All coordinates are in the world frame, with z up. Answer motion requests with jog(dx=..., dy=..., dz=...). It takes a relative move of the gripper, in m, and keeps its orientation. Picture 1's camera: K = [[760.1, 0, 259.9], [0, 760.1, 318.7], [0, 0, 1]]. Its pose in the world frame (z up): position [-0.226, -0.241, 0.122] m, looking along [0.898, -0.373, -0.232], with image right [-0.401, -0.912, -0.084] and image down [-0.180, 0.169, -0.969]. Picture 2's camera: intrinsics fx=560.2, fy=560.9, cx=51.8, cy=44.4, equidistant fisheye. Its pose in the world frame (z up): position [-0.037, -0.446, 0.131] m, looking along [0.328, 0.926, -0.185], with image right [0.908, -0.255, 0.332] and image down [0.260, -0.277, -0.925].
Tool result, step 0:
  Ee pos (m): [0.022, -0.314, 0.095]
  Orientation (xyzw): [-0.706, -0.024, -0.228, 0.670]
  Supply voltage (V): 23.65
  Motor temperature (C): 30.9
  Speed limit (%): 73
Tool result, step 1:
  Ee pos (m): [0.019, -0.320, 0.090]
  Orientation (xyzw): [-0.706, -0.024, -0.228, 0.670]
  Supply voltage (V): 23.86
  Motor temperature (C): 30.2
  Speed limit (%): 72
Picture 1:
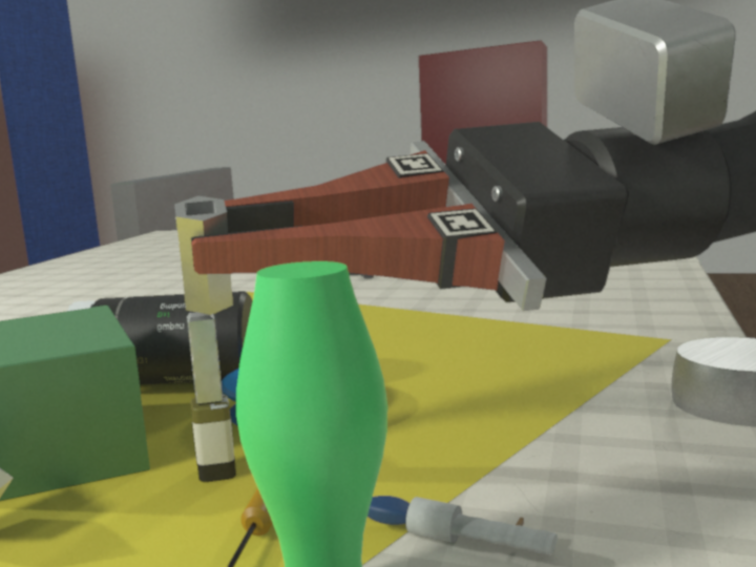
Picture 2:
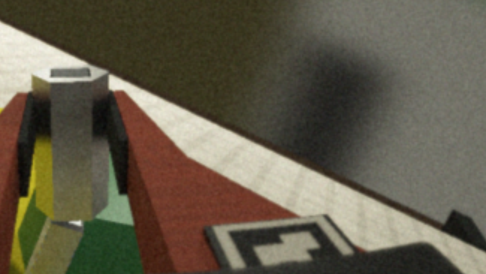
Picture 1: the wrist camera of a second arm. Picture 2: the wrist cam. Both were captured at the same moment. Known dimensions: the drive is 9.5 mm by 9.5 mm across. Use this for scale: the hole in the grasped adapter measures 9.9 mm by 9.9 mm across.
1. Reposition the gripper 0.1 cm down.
jog(dx=0.000, dy=0.000, dz=-0.001)
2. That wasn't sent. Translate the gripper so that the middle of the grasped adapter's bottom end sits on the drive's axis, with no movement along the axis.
jog(dx=0.002, dy=0.003, dz=0.000)
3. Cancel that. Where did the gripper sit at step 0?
[0.022, -0.314, 0.095]
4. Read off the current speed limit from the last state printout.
72%
